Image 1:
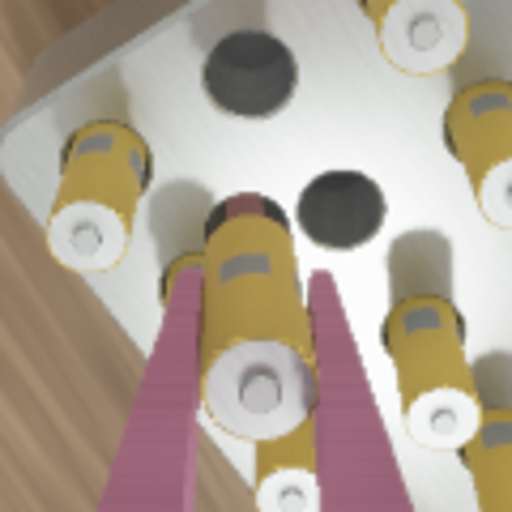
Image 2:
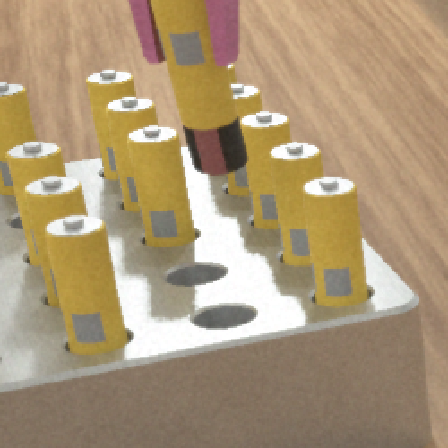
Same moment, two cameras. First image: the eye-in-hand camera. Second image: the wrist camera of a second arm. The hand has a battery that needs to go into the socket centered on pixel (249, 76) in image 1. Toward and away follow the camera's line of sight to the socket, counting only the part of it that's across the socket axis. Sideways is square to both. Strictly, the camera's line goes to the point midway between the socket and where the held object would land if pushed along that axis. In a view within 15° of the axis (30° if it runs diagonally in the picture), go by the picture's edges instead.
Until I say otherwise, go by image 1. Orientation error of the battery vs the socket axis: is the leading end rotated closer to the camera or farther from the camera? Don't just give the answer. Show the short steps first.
Leading end at (248, 232)
30 mm back along its center line: (255, 329)
If it were straight, that would be at (246, 364)
The difference has a component of 34.3 px closer to the camera
At about 8.81 px/mm, that's 34.3 / 8.81 = 3.9 mm
Its rear end leans asin(3.9 / 30) = 7° that way, so its leading end points farther from the camera
Answer: Farther
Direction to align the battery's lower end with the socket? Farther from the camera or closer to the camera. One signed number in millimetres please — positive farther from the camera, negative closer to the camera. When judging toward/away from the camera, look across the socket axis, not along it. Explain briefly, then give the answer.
Image 1: leading end at (248, 232), socket at (249, 76)
Image 2: leading end at (221, 164), socket at (224, 315)
Let g be the gap along the axis, d the offset away from image 1's camera, and s the offset to the right in image 1
s ≈ 0.1 mm
In image 1 it looks 18.4 mm out along the axis: 0.32 g + 0.95 d = 18.4
In image 2 it looks 29.2 mm out along the axis: 0.92 g + 0.37 d + 0.16 s = 29.2
Solving: g = 27.7 mm, d = 10.0 mm
Answer: -10.0
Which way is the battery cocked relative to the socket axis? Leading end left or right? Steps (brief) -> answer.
Leading end at (248, 232)
30 mm back along its center line: (255, 329)
If it were straight, that would be at (246, 364)
The difference has a component of 8.4 px right
At about 10.24 px/mm, that's 8.4 / 10.24 = 0.8 mm
Its rear end leans asin(0.8 / 30) = 2° that way, so its leading end points left
Answer: Left
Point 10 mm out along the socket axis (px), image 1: (249, 101)
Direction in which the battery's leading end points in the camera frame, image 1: [-0.03, -0.36, 0.93]
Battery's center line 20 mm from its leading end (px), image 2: (197, 66)
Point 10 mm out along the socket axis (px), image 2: (216, 269)
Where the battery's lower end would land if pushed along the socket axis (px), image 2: (241, 295)
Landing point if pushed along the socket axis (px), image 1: (249, 146)
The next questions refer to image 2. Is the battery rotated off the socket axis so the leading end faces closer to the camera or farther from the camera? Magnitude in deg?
6° farther
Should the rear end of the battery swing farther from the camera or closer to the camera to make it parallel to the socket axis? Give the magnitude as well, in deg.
6° farther
